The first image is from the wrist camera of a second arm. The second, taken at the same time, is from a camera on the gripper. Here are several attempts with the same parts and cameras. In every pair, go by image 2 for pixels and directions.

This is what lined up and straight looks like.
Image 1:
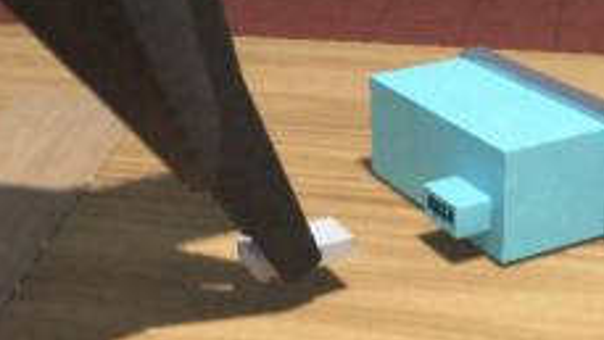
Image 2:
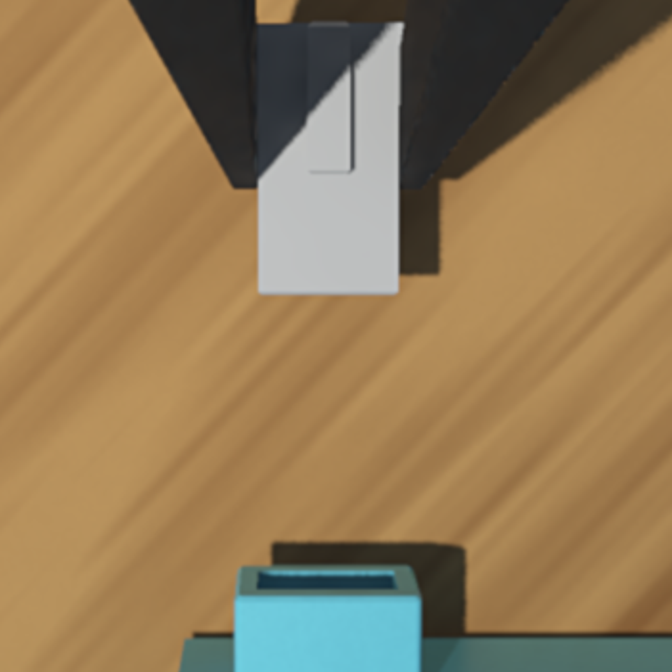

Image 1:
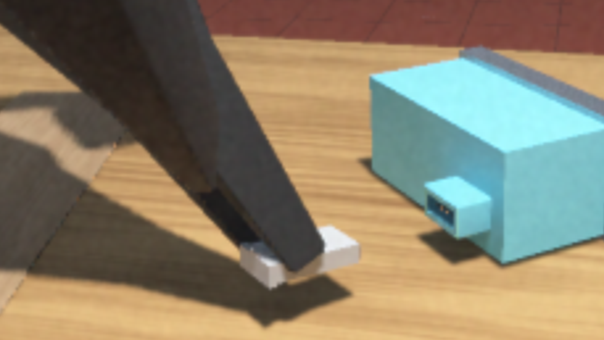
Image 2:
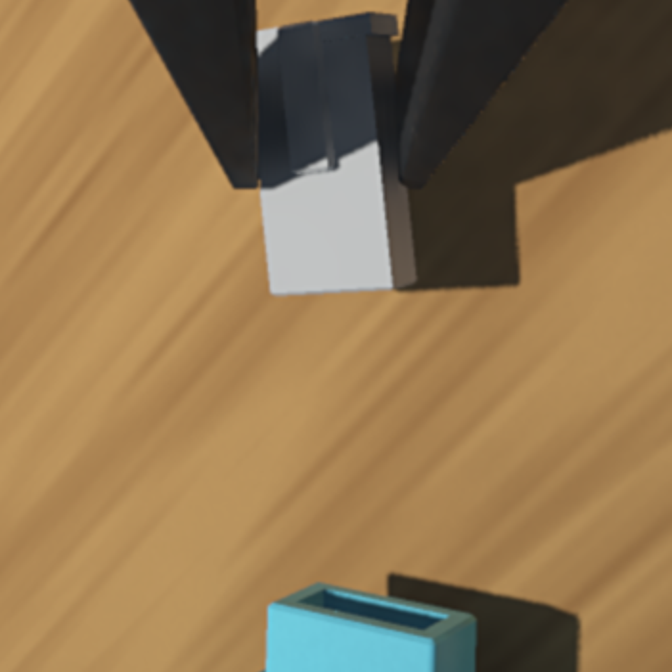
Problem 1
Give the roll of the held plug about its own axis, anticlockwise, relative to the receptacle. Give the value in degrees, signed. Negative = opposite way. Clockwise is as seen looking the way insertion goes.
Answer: 1
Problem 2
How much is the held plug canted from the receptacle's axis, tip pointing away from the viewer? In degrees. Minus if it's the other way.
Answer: 1
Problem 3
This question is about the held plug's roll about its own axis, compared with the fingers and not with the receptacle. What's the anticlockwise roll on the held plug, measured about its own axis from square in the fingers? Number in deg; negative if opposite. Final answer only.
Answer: -32
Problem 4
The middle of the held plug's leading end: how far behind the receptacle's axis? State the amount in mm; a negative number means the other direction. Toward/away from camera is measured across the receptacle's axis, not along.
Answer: 2
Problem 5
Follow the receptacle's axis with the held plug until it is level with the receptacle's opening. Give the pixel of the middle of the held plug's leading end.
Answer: (333, 600)
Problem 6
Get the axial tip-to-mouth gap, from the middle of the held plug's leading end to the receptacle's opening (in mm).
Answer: 29 mm

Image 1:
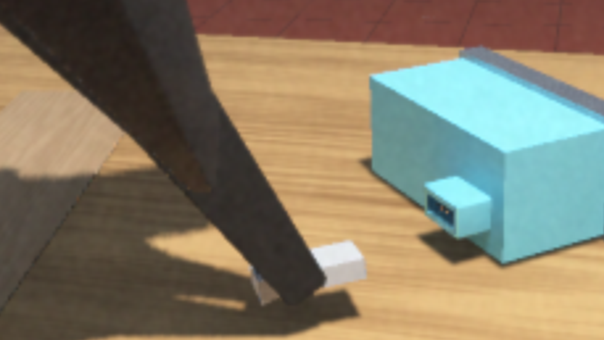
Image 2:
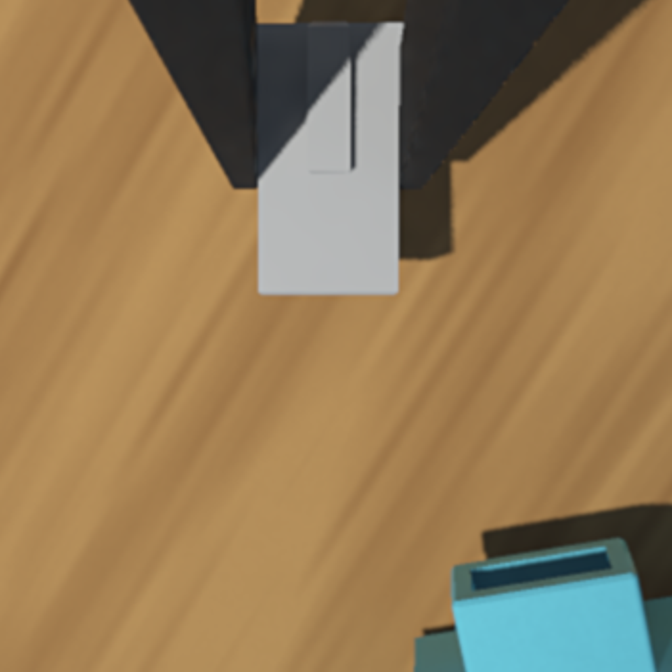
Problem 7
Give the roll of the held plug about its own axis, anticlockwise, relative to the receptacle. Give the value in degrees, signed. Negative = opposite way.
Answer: 7
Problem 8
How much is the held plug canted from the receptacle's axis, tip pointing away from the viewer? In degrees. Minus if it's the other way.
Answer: -4
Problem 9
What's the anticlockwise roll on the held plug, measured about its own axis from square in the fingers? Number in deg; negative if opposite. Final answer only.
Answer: 0
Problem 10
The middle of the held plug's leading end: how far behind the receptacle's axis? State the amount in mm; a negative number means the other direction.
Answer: 0
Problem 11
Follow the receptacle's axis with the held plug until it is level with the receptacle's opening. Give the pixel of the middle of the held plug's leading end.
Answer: (393, 595)
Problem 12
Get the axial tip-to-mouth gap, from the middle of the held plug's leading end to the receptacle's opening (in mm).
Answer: 31 mm

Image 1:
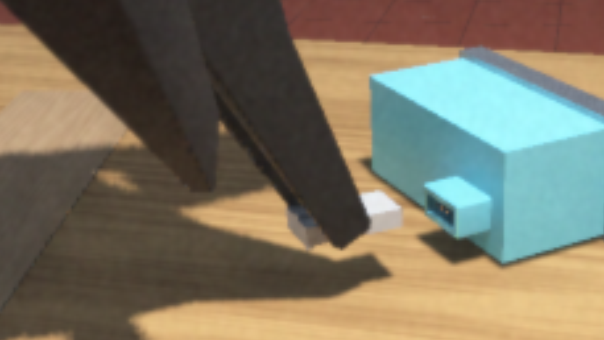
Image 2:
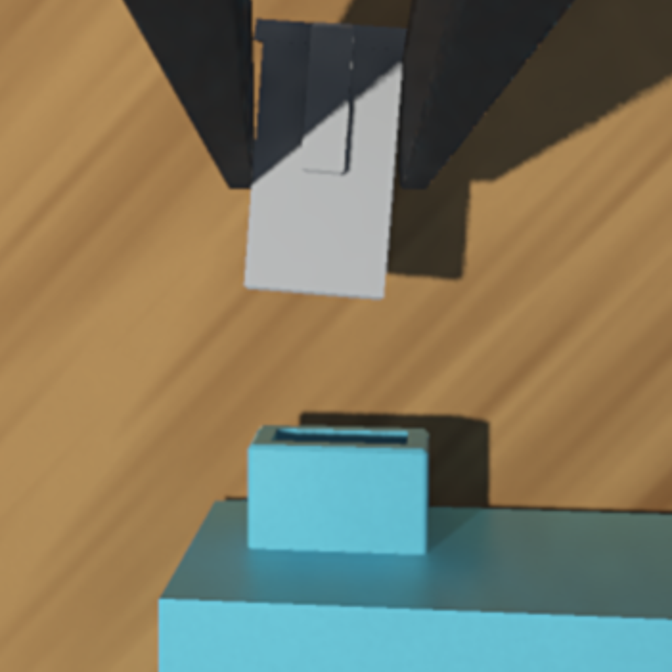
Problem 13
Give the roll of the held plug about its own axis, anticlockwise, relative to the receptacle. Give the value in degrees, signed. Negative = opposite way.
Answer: 2
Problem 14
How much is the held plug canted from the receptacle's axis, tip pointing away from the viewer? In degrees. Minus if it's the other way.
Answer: 0
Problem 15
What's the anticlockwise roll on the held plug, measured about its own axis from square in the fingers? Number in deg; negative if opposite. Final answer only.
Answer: -5
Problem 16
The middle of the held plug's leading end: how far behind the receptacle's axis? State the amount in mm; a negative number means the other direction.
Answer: -5
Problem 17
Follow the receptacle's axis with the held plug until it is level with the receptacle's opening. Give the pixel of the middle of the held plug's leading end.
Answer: (314, 449)
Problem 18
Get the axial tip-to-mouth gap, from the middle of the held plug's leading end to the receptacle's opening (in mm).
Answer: 15 mm

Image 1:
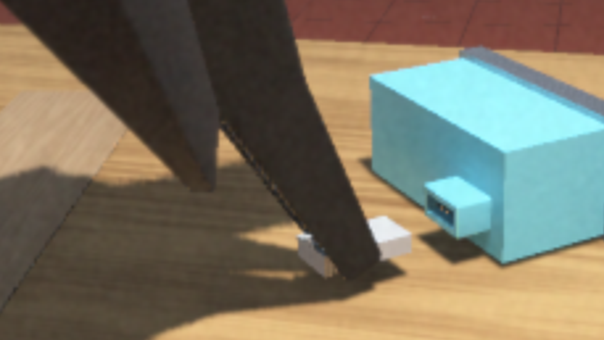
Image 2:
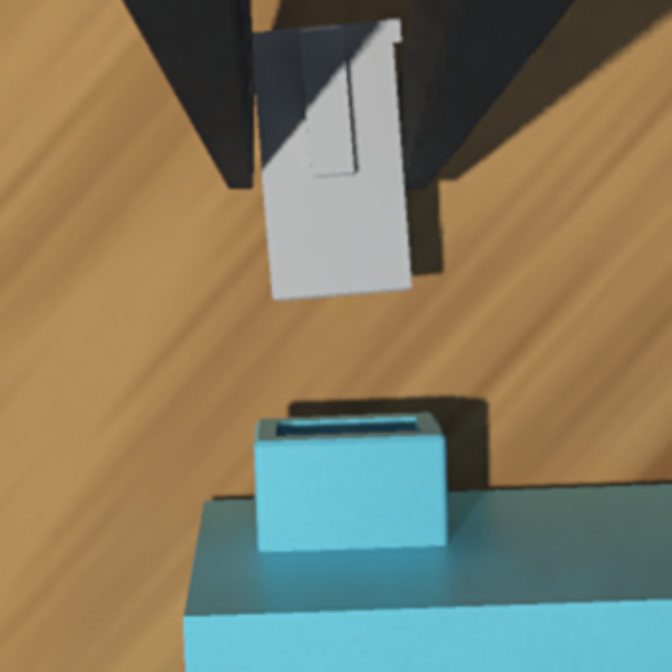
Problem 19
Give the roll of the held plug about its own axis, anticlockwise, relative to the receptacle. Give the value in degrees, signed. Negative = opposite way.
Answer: 0
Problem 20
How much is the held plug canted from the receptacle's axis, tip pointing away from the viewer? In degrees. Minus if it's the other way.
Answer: 2
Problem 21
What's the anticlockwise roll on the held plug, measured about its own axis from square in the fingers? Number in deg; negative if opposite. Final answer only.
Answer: 0
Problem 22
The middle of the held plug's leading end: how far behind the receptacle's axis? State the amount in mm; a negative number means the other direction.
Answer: 3
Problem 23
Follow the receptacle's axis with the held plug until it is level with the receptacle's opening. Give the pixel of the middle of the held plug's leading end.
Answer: (345, 418)
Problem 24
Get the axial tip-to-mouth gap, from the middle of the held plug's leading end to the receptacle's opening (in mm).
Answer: 12 mm
